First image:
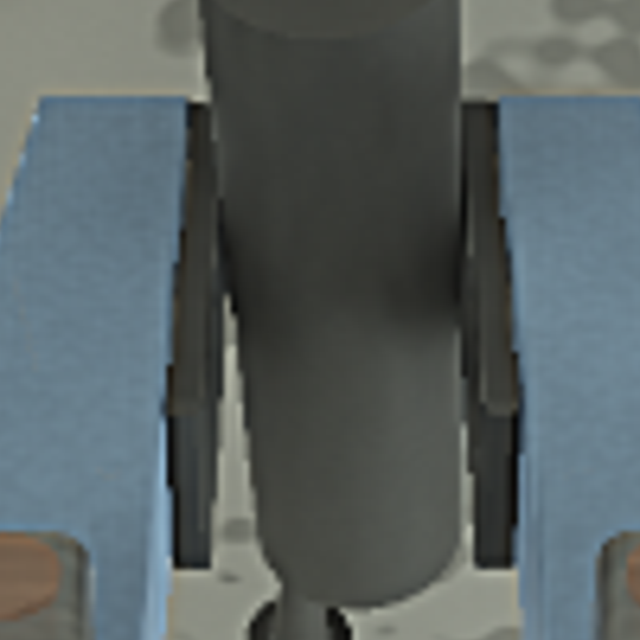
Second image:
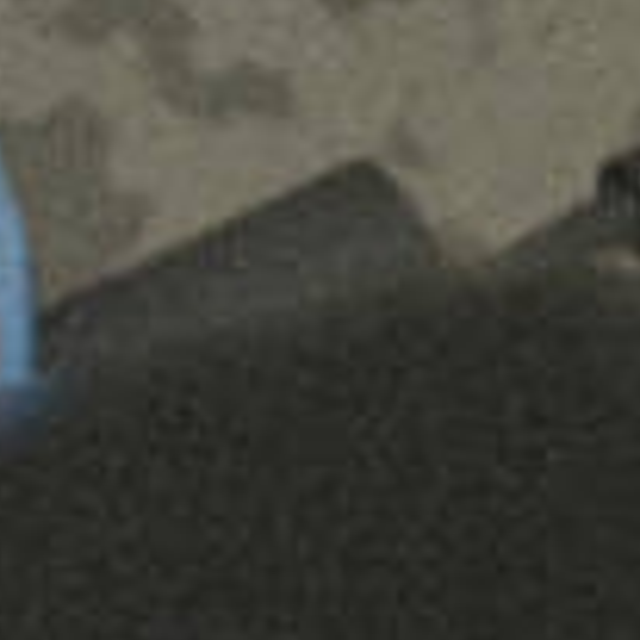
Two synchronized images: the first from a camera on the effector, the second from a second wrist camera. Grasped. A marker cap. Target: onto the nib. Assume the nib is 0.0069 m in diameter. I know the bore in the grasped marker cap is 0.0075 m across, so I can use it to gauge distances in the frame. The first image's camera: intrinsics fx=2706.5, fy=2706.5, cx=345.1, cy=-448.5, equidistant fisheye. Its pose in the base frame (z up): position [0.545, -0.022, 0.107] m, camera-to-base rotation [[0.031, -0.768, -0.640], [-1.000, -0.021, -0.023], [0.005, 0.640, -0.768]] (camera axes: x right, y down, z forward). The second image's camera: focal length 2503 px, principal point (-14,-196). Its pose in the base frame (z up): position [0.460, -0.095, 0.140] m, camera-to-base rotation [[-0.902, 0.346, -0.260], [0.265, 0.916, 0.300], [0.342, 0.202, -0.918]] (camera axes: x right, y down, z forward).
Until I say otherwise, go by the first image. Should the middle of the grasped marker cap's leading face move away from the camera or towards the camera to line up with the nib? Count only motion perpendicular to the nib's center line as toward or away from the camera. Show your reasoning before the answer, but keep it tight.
The first image: leading end at (359,526), nib at (302,567)
The second image: leading end at (410,252), nib at (490,277)
Let g be the gap along the axis, d the offset away from the first image's camera, and s the offset to the right in the first image
s ≈ 3.0 mm
In the first image it looks 2.4 mm out along the axis: 0.48 g + 0.88 d - 0.02 s = 2.4
In the second image it looks 3.2 mm out along the axis: 0.93 g + 0.29 d - 0.21 s = 3.2
Solving: g = 3.9 mm, d = 0.7 mm
=> towards
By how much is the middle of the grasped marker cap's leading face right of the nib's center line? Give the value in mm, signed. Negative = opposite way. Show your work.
Leading end at (359,526), nib at (302,567)
Gap along the axis ≈ 3.9 mm
Pushed straight on, it lands at (357,559)
Its miss has a component of 54.3 px right
Scale that way ≈ 17.93 px/mm
Offset = 54.3 / 17.93 = 3.0 mm
=> 3.0
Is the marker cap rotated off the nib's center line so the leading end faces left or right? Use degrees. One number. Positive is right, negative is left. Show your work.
Leading end at (359,526)
30 mm back along its center line: (339,180)
If it were straight, that would be at (382,207)
The difference has a component of 44.1 px left
At about 21.57 px/mm, that's 44.1 / 21.57 = 2.0 mm
Its tail end leans asin(2.0 / 30) = 4° that way, so its leading end points right
=> 4
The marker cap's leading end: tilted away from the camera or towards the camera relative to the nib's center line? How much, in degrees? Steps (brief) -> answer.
If it were straight, the marker cap would be seen about 30° from end-on
It's seen about 33° from end-on
Its tail end leans 33 - 30 = 3° away from the camera, so its leading end points towards the camera
=> 3 degrees towards
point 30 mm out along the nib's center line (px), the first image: (314,264)
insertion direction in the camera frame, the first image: [-0.03, 0.77, 0.64]
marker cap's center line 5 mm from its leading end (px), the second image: (327,293)
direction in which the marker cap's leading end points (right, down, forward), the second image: [0.90, -0.39, 0.19]
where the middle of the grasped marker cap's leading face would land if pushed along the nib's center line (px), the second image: (473,224)
